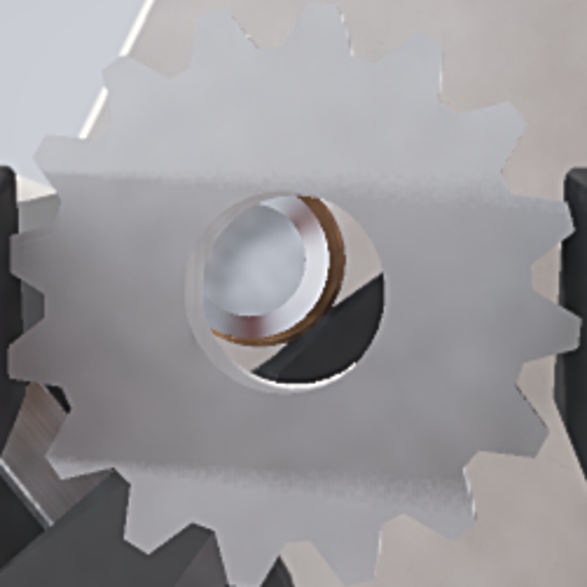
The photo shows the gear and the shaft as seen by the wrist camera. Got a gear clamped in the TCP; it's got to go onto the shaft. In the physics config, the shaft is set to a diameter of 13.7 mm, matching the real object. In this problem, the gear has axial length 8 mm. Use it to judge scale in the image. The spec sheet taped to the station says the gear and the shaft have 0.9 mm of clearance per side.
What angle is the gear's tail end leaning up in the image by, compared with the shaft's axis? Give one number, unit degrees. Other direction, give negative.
0

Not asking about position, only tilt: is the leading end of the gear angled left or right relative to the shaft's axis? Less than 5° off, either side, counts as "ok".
Right

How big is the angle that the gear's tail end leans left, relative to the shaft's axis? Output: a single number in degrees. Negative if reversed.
6

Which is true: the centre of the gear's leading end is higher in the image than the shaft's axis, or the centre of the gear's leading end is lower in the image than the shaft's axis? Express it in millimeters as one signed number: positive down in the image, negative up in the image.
2.5

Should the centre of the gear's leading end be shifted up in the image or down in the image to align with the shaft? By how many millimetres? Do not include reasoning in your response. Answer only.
2.5 mm up

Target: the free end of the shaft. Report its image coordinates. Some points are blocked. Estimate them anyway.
(249, 259)

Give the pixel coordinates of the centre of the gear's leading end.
(295, 289)

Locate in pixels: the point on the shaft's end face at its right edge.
(305, 259)

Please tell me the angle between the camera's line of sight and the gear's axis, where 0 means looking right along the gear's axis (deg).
6

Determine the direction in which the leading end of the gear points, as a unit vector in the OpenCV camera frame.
[0.11, 0.08, 0.99]

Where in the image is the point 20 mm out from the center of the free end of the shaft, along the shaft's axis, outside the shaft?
(242, 259)

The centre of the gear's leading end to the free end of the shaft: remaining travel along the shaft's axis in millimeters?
Can't tell exactly when looking along the axis: roughly 4 to 18 mm. A side view would help.

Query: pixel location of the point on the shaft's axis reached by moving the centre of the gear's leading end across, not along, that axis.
(247, 259)

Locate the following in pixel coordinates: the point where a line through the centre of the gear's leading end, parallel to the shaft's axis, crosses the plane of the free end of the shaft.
(294, 288)

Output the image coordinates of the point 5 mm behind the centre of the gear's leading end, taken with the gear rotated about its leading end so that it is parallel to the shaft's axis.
(295, 290)
